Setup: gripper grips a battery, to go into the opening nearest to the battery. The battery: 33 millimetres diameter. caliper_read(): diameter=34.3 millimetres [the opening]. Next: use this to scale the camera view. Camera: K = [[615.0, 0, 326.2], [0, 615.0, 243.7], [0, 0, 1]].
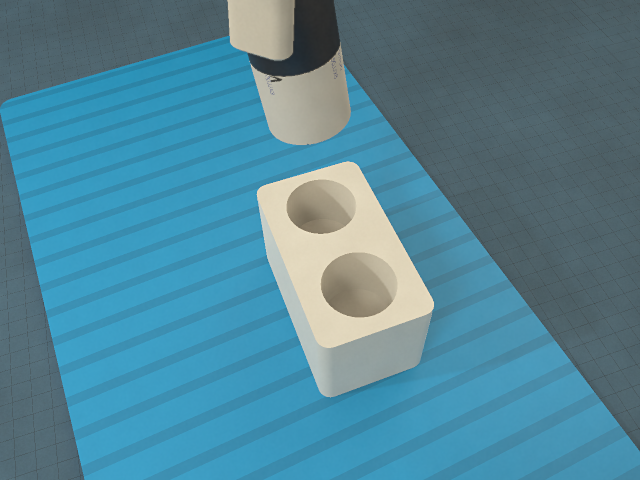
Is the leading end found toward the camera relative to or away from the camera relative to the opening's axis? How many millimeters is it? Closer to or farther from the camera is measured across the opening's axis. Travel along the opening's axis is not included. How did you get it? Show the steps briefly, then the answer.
Leading end at (309, 117), opening at (321, 205)
Gap along the axis ≈ 65.4 mm
Pushed straight in, it lands at (314, 219)
Its miss has a component of 13.3 px toward the camera
Scale that way ≈ 1.61 px/mm
Offset = 13.3 / 1.61 = 8.3 mm
Answer: Toward, 8.3 mm
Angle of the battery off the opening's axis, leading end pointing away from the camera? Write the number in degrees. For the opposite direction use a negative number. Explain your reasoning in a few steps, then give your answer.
Leading end at (309, 117)
30 mm back along its center line: (294, 51)
If it were straight, that would be at (306, 53)
The difference has a component of 3.3 px away from the camera
At about 1.77 px/mm, that's 3.3 / 1.77 = 1.9 mm
Its back end leans asin(1.9 / 30) = 4° that way, so its leading end points toward the camera
Answer: -4
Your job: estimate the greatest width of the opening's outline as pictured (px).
70 px
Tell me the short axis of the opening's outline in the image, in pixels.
54 px
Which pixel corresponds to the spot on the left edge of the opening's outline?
(286, 207)
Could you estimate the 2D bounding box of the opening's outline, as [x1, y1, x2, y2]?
[286, 179, 356, 233]
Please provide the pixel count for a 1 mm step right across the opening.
2.0
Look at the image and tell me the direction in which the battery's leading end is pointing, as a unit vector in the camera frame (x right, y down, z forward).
[0.15, 0.62, 0.77]
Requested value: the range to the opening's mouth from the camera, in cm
30.1 cm
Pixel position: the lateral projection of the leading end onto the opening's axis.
(317, 102)
